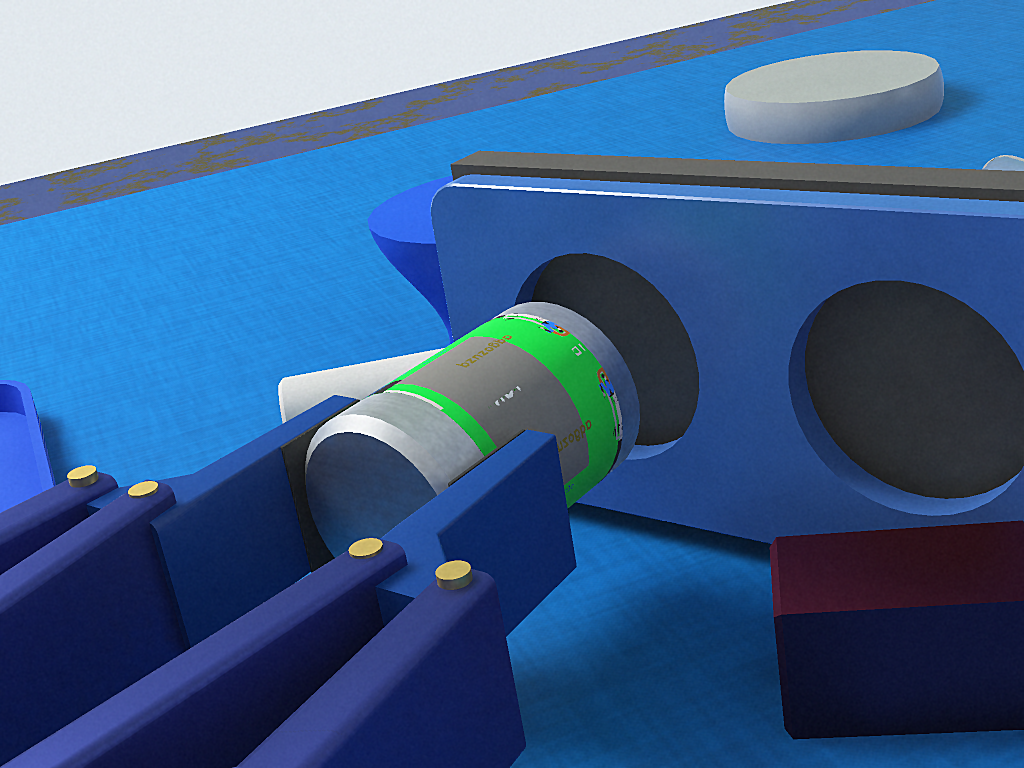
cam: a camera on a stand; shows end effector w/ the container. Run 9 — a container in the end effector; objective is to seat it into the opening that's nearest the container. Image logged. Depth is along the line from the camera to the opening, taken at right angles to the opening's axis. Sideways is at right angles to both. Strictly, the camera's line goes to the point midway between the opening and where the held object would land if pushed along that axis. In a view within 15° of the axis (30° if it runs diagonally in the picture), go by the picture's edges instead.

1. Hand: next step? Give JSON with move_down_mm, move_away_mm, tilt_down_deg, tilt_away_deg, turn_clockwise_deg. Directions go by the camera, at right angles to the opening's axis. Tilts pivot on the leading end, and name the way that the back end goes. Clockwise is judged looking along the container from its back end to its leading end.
{"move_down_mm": -0.2, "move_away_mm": 2.1, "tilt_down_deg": 0, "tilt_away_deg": 1, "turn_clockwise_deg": 0}
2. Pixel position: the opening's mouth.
(601, 358)
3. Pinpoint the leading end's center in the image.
(563, 386)
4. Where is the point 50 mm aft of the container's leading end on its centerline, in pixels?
(385, 515)
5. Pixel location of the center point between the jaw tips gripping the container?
(450, 477)
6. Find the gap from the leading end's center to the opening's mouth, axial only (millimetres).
14.9 mm
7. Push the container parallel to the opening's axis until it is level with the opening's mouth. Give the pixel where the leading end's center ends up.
(609, 354)
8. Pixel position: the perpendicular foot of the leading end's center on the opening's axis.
(556, 390)
